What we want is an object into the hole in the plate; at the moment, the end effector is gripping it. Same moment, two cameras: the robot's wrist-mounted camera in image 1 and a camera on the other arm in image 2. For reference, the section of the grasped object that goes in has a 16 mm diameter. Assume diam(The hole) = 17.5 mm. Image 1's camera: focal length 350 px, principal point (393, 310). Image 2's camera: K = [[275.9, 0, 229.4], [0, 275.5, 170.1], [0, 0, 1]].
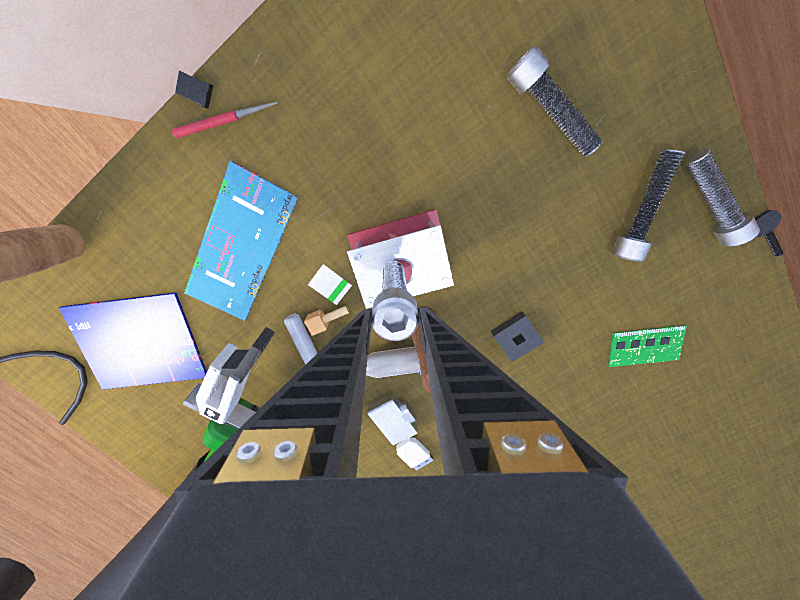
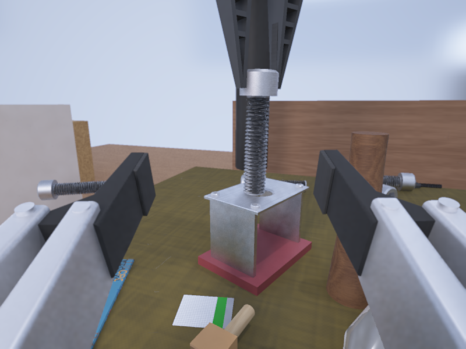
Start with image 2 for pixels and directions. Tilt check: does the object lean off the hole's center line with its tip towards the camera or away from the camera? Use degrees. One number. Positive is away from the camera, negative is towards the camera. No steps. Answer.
+1

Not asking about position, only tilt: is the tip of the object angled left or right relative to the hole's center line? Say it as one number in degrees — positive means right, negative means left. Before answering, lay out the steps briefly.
Tip at (254, 192)
50 mm back along its center line: (257, 122)
If it were straight, that would be at (255, 122)
The difference has a component of 1.5 px right
At about 1.48 px/mm, that's 1.5 / 1.48 = 1.0 mm
Its tail end leans asin(1.0 / 50) = 1° that way, so its tip points left
So: -1

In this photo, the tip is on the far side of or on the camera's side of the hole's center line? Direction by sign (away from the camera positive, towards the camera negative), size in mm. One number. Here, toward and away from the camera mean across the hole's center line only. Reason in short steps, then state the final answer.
Image 2: tip at (254, 192), hole at (260, 191)
Image 1: tip at (393, 270), hole at (400, 271)
Let g be the gap along the axis, d the offset away from image 2's camera, and s the offset to the right in image 2
s ≈ -4.6 mm
In image 2 it looks -0.4 mm out along the axis: 0.95 g + 0.31 d = -0.4
In image 1 it looks -1.3 mm out along the axis: 0.28 g - 0.68 d + 0.68 s = -1.3
Solving: g = 0.4 mm, d = -2.5 mm
So: -2.5

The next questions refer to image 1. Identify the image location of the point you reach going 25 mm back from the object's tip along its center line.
(394, 282)

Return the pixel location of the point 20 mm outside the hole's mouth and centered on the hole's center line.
(401, 280)

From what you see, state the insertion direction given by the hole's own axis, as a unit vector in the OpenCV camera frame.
[-0.01, -0.39, 0.92]

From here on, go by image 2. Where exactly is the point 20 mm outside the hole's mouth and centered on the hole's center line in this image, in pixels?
(261, 165)

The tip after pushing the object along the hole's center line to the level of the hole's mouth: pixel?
(254, 192)

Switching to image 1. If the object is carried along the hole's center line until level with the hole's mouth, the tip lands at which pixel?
(393, 270)

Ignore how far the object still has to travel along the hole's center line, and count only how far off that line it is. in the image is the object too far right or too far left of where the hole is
too far left

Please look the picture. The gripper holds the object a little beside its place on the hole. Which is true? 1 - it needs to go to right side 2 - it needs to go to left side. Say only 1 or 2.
1
